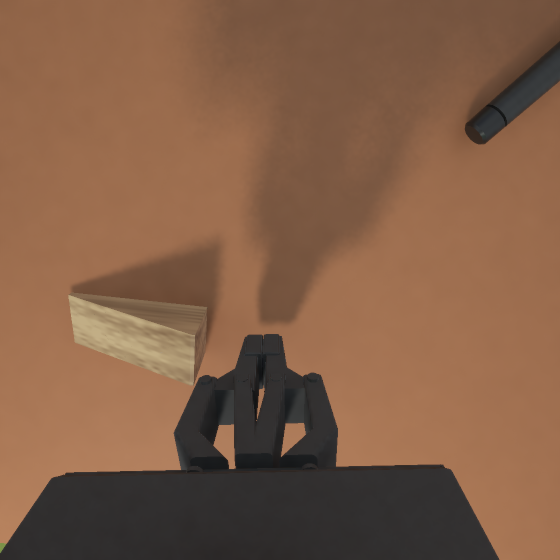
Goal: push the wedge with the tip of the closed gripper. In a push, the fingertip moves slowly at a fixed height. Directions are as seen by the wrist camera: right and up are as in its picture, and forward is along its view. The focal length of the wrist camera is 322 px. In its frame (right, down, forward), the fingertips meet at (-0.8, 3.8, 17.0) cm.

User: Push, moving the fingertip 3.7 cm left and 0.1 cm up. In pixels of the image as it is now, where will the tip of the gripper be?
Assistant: (194, 350)

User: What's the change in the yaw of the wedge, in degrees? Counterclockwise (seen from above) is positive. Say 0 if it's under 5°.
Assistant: 0
